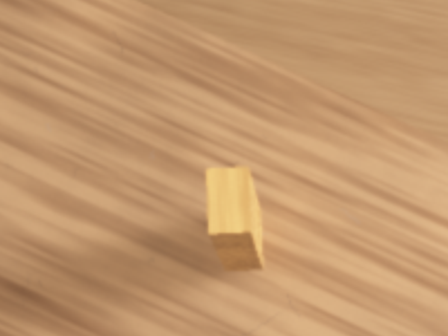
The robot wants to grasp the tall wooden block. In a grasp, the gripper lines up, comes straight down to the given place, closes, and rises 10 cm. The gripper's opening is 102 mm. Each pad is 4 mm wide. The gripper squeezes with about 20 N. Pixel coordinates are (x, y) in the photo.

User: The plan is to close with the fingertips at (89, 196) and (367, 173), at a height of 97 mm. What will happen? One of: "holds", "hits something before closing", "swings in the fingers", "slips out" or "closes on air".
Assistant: closes on air
